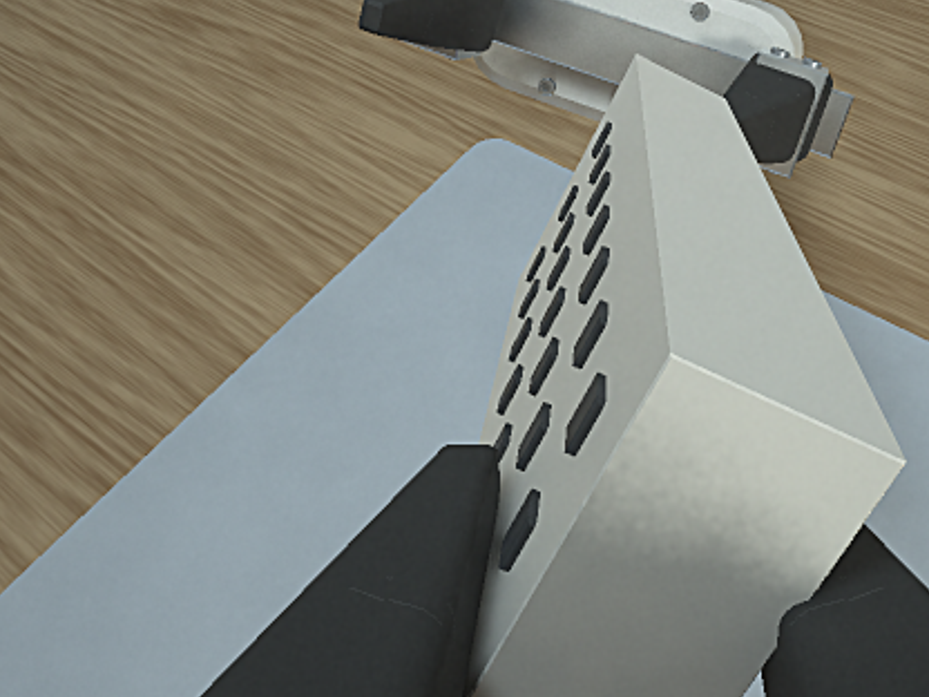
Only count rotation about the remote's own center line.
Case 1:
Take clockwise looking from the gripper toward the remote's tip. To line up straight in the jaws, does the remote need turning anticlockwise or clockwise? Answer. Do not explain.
anticlockwise
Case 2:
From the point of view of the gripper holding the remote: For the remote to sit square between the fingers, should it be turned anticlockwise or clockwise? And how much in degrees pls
anticlockwise, 27 deg
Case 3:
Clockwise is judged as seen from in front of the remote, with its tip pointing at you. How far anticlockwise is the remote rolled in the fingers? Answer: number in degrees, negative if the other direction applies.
27
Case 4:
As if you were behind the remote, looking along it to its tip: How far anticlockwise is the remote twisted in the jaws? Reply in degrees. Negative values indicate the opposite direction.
-27
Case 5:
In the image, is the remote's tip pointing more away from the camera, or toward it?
away
